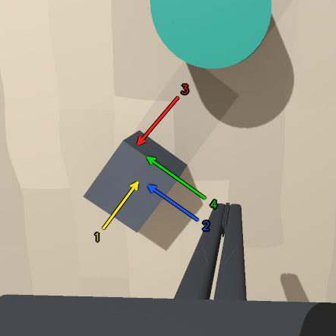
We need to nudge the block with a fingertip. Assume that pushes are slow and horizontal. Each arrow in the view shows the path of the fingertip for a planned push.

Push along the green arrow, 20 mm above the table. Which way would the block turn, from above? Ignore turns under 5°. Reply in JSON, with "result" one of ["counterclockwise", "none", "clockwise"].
{"result": "counterclockwise"}

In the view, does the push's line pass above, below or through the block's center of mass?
Above it

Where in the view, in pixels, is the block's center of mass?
(138, 179)

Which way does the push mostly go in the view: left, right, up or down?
left
